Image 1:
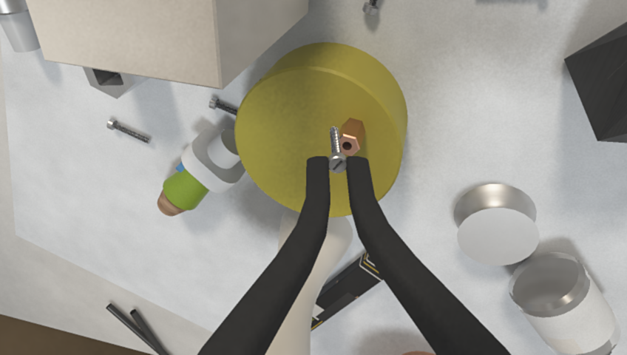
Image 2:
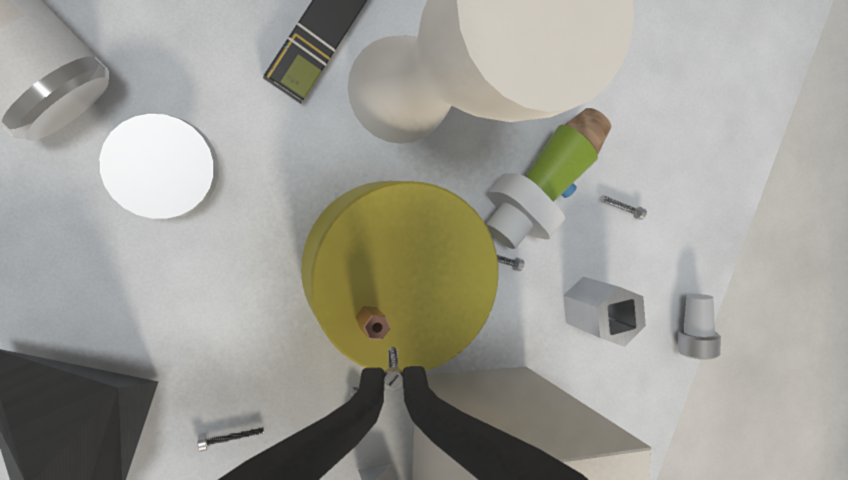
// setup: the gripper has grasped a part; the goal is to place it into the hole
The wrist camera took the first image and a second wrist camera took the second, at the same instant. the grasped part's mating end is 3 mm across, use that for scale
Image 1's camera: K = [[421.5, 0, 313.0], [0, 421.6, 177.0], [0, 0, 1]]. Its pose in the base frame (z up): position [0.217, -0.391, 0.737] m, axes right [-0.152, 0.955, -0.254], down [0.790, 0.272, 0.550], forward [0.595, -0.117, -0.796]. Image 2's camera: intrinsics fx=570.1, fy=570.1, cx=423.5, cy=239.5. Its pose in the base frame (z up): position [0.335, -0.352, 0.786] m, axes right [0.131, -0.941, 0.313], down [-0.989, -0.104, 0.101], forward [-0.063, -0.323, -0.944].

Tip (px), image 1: [334, 130]
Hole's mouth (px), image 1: [347, 145]
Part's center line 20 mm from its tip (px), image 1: [337, 159]
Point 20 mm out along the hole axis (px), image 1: [334, 177]
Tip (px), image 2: [393, 351]
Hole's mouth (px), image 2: [377, 327]
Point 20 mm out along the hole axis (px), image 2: [393, 344]
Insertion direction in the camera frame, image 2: [-0.31, -0.10, 0.94]
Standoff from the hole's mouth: 0.0032 m
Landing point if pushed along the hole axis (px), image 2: [390, 348]
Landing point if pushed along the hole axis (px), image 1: [336, 125]
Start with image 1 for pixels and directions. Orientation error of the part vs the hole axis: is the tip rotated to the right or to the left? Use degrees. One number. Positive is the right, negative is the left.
-13
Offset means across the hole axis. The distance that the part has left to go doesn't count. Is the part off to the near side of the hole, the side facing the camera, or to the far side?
near
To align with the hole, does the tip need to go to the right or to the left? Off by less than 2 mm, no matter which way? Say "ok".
Right
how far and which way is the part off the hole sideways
6.2 mm left
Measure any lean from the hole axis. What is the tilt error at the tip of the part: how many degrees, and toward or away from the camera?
7° away from the camera
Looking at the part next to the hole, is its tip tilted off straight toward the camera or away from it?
Its tip is tilted off away from the camera.
